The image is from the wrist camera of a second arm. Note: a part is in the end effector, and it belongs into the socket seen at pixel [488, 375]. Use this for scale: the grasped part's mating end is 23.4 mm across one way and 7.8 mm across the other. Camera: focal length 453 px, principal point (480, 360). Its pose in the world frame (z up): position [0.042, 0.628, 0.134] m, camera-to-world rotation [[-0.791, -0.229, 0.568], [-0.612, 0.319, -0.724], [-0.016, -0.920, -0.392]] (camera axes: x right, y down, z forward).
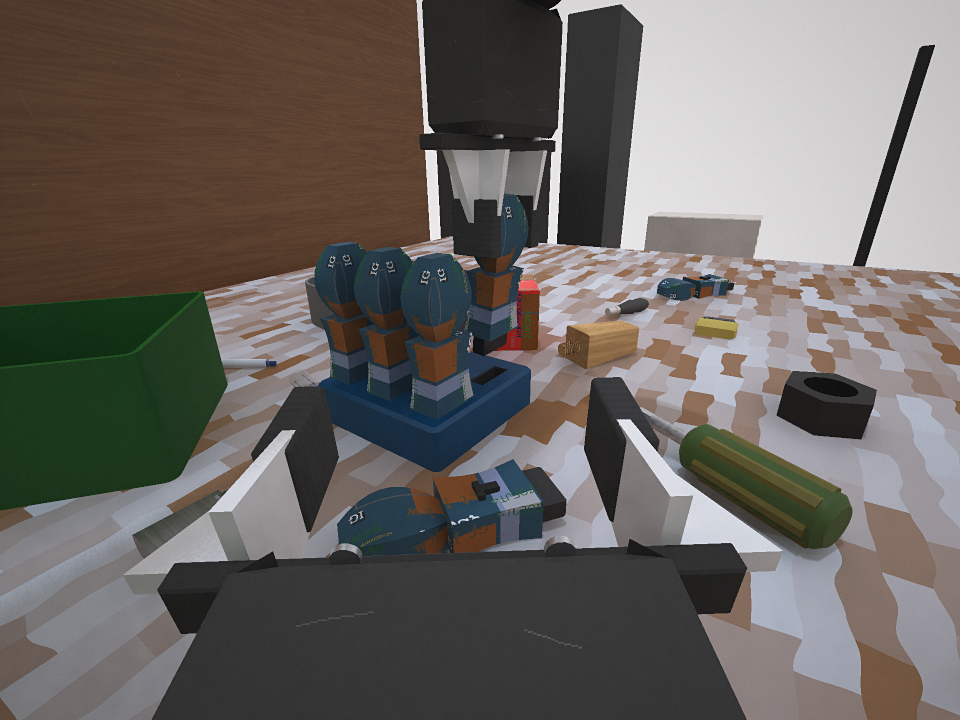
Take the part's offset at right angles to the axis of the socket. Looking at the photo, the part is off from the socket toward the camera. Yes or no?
No

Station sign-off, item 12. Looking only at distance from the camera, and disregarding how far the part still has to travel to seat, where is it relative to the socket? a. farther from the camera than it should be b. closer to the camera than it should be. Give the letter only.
a

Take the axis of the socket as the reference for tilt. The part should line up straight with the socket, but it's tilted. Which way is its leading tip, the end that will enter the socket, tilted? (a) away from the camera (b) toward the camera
a

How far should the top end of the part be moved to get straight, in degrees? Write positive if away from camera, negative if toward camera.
+4°

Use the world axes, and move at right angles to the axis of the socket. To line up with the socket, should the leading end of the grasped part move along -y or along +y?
+y

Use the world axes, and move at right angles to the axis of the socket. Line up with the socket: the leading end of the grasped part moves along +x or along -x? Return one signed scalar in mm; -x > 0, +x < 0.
7.2

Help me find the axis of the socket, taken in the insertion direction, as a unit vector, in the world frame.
[0.00, 0.00, -1.00]

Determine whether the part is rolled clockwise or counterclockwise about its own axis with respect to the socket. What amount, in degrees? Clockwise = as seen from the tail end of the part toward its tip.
0°

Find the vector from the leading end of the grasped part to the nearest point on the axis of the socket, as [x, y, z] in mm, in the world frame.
[-7.2, 10.6, 0.0]

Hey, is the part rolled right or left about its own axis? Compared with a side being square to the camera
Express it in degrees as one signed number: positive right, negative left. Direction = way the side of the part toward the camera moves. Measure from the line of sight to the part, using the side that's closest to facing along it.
-34

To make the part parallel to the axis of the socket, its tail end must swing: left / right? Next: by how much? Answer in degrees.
5° left

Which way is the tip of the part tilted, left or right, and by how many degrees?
Left, 5 degrees
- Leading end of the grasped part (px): (489, 348)
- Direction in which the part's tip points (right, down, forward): [-0.06, 0.89, 0.45]
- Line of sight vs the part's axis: 65°
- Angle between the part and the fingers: 6°
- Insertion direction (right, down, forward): [0.02, 0.92, 0.39]
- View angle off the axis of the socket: 65°
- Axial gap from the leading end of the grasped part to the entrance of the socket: 11.4 mm
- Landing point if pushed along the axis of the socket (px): (489, 366)
